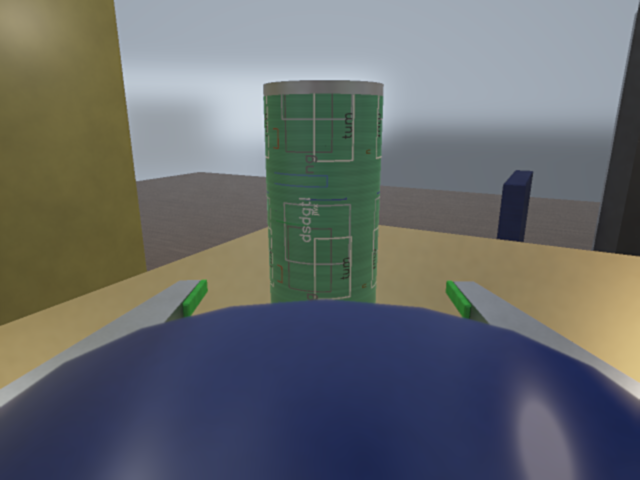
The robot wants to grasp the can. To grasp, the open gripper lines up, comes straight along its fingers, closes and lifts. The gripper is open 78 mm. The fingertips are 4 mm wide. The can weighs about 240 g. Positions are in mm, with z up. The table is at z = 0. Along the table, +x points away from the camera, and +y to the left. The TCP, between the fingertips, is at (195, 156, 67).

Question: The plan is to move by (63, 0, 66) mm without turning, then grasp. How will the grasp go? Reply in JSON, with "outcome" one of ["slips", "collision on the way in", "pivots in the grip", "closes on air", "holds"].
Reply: {"outcome": "holds"}

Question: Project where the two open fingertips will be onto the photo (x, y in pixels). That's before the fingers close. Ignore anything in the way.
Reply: (233, 87) and (415, 87)
